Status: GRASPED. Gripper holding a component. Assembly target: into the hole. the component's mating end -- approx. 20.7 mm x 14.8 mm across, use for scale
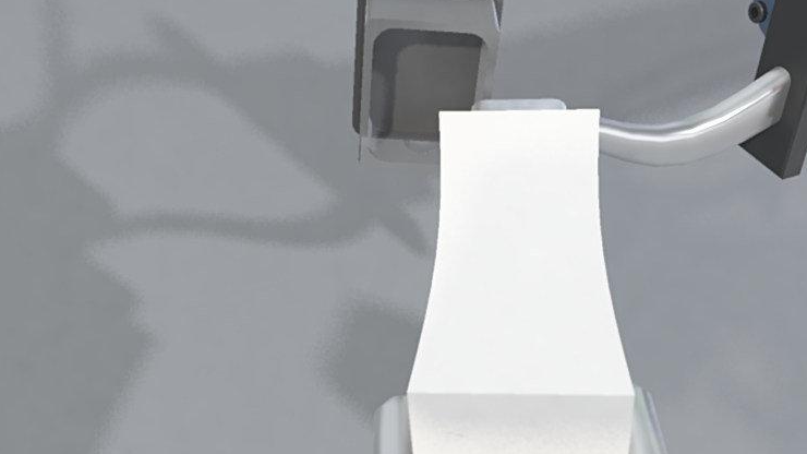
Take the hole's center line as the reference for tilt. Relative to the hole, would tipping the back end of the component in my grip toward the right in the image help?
Yes
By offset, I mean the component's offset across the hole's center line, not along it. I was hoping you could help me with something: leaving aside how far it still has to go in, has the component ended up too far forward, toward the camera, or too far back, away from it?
back
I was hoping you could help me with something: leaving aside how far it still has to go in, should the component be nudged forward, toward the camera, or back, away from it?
forward
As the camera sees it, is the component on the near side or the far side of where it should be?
the far side
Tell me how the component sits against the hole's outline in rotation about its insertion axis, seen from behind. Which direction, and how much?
Counterclockwise, 8 degrees
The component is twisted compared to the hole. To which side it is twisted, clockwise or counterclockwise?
Counterclockwise
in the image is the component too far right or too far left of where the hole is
too far right
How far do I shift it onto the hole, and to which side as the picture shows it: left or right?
14 mm to the left
